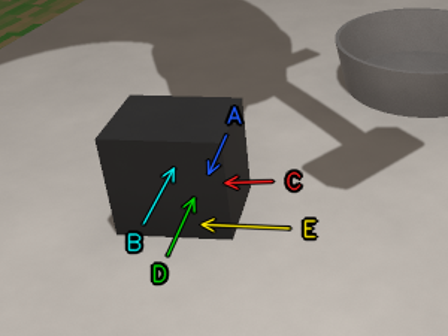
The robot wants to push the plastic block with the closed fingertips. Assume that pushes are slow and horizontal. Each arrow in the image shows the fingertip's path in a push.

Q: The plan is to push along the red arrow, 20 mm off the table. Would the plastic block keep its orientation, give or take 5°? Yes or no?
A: Yes
